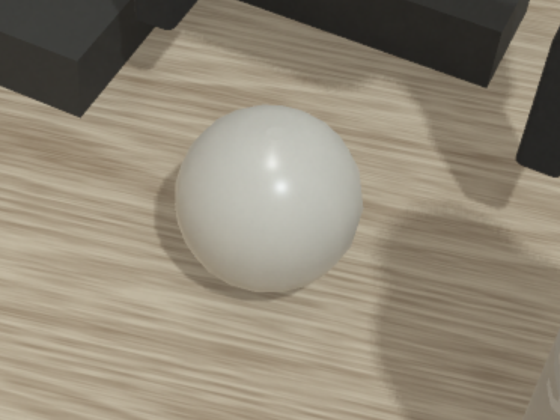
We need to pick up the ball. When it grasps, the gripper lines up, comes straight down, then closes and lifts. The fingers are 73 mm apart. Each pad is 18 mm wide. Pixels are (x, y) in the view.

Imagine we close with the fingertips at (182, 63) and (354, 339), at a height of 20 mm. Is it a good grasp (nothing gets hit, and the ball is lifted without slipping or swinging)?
Yes.
